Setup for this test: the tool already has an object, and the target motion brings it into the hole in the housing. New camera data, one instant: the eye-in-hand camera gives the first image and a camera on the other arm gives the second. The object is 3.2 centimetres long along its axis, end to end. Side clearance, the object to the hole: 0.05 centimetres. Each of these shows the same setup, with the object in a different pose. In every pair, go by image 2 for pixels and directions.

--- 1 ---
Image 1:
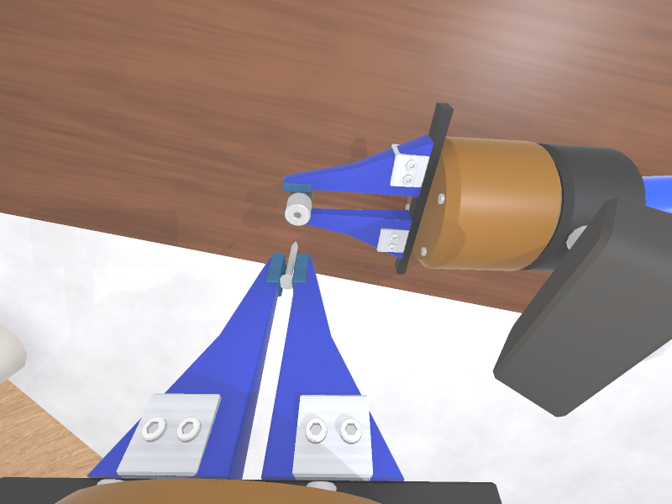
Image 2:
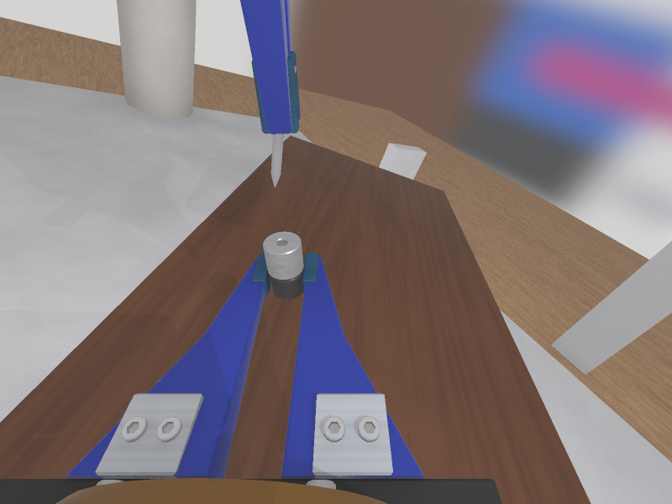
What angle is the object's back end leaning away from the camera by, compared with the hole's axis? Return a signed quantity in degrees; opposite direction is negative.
-3.4

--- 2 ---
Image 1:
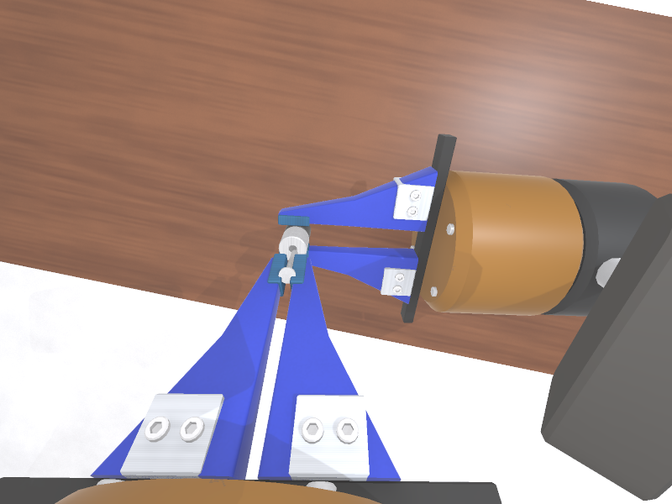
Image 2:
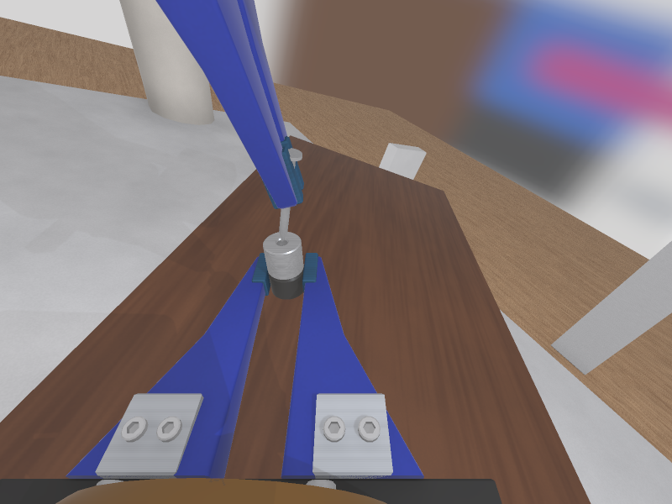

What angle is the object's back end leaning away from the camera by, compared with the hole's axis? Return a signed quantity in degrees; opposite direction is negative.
-4.7
